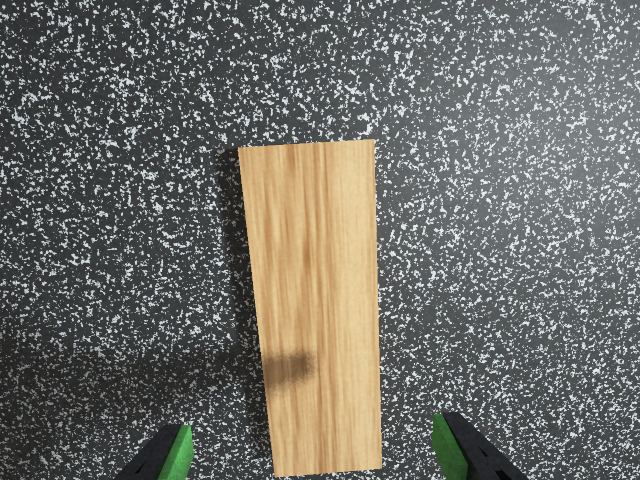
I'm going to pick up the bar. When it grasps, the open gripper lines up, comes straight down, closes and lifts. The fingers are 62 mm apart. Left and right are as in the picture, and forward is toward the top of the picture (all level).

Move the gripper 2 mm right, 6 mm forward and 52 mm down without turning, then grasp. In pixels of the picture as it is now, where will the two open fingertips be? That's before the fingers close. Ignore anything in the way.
[236, 324] and [394, 318]

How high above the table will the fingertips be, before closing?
4 mm

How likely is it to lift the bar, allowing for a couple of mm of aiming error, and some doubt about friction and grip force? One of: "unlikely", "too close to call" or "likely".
likely

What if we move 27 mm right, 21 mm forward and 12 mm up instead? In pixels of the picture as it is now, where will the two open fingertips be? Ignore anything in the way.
[294, 398] and [577, 386]

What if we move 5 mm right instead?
[214, 438] and [452, 428]
